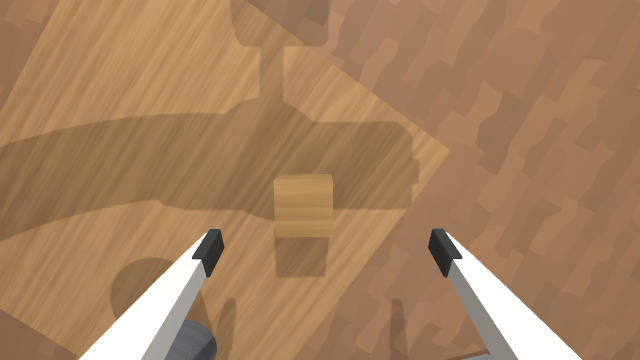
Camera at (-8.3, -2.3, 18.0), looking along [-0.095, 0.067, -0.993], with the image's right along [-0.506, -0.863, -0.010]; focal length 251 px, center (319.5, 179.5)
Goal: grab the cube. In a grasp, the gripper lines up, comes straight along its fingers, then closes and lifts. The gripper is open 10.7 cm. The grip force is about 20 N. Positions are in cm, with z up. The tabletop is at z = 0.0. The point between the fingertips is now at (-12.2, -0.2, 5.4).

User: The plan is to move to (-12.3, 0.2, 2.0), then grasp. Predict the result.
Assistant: It's held firmly, and lifts cleanly.

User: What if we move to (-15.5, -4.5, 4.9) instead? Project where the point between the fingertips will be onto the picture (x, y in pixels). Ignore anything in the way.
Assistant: (424, 246)

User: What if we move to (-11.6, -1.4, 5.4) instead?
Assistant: (339, 217)
